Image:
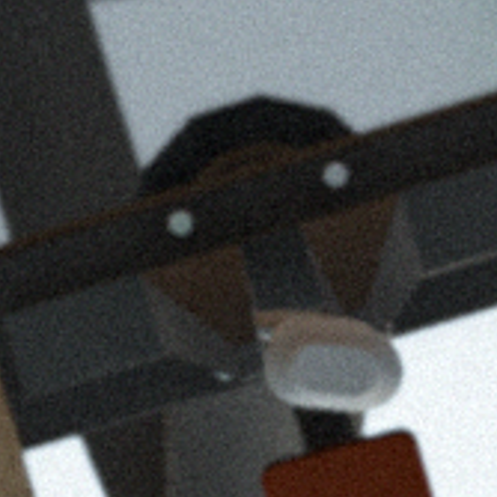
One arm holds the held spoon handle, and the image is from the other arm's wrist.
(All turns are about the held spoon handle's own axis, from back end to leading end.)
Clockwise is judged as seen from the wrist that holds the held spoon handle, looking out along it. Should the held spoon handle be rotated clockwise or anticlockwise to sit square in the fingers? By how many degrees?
22.7° clockwise
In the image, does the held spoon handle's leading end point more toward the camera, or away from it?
Toward
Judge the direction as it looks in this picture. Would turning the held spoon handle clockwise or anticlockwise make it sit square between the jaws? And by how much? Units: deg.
22.7° anticlockwise
